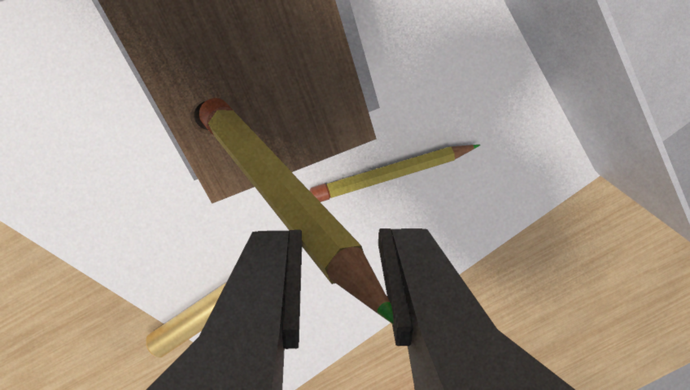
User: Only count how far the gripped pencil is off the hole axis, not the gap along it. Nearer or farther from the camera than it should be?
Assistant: nearer
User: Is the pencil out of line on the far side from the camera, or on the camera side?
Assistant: On the camera side, 4.0 mm.
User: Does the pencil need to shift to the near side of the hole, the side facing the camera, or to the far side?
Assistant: far
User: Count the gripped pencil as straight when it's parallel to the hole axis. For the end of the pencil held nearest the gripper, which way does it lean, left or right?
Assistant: right
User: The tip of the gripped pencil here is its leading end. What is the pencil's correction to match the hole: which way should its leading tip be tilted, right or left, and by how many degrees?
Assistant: Right, 15 degrees
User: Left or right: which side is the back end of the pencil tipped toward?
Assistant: Right
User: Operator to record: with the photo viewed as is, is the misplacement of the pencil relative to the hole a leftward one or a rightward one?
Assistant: Rightward
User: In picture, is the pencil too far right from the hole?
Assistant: Yes
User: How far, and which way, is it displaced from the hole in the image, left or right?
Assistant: 0.9 mm right
